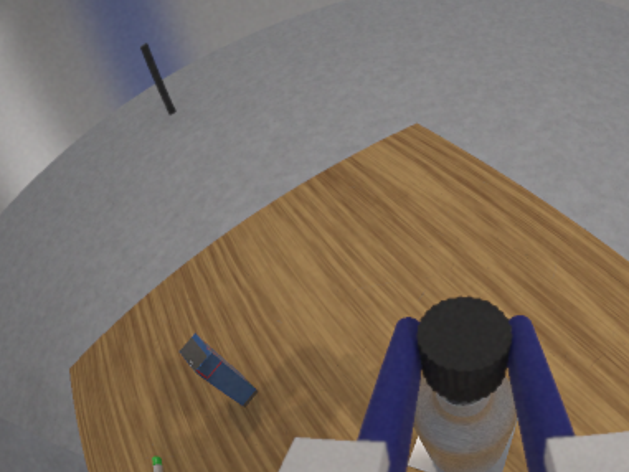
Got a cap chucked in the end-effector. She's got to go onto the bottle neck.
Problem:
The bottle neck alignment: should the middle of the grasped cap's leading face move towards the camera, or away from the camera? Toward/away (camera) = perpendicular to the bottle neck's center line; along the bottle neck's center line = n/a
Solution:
away
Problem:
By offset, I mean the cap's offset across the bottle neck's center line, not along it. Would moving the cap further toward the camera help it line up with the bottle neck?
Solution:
No
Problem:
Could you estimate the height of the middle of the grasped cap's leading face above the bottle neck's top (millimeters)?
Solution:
28 mm
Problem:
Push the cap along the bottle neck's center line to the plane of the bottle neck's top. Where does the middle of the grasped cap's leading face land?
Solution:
[464, 389]
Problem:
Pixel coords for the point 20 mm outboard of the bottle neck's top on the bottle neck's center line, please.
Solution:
[462, 361]
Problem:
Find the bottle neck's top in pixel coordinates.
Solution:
[462, 378]
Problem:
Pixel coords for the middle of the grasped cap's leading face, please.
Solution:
[464, 365]
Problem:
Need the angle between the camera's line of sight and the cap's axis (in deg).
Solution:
33°
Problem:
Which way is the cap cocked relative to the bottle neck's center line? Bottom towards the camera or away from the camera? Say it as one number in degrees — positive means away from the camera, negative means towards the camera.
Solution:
-10
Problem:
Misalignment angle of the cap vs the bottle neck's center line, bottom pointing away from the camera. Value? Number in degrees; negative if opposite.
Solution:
-10
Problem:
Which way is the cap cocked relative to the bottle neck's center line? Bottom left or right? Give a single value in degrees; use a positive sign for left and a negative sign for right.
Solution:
1
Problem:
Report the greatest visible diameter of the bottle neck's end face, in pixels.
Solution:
56 px
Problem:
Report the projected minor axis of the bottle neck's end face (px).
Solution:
52 px
